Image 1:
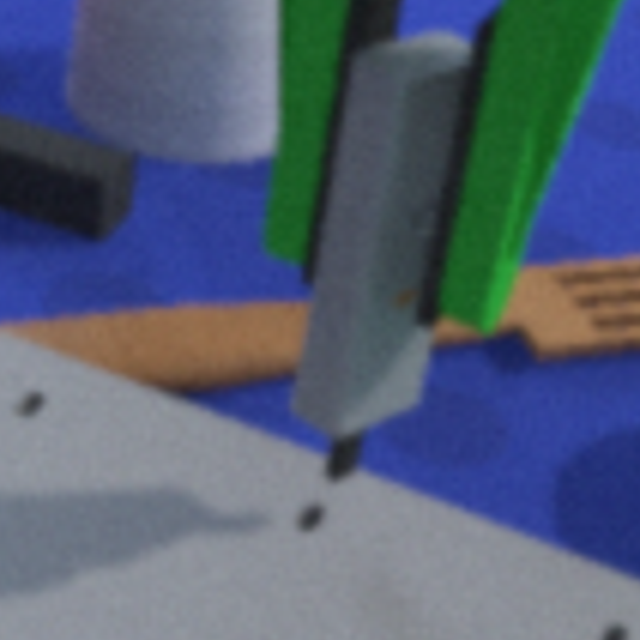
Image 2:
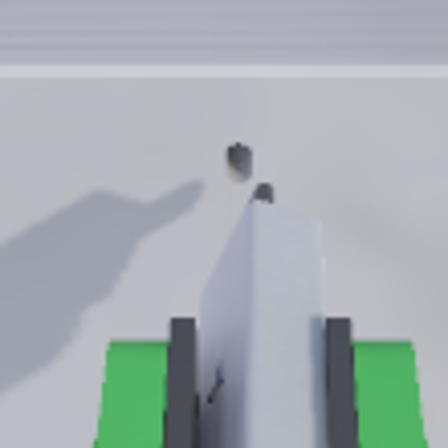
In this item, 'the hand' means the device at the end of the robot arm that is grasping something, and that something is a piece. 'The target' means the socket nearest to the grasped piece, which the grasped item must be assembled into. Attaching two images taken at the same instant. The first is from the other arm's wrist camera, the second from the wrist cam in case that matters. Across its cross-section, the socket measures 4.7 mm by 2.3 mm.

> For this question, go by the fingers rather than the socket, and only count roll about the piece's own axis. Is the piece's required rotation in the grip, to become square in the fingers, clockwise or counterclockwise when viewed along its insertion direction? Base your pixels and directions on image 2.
Counterclockwise
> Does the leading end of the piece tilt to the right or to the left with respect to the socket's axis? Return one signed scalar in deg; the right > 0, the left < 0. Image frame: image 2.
0
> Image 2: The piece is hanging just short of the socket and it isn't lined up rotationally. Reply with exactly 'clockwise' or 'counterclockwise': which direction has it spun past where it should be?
clockwise
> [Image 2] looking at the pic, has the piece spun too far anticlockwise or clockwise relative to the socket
clockwise
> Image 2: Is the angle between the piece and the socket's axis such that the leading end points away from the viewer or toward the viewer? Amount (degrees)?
4° away
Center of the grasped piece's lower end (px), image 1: (340, 473)
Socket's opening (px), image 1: (310, 517)
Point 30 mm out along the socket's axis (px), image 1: (356, 260)
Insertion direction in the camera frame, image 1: [-0.02, 0.78, 0.63]
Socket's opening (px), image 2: (238, 163)
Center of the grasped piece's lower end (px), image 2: (259, 199)
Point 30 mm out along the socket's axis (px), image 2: (234, 439)
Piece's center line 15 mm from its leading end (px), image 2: (259, 325)
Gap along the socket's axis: 5.7 mm
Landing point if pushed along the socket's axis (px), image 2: (259, 154)
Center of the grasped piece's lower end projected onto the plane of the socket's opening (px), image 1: (331, 517)
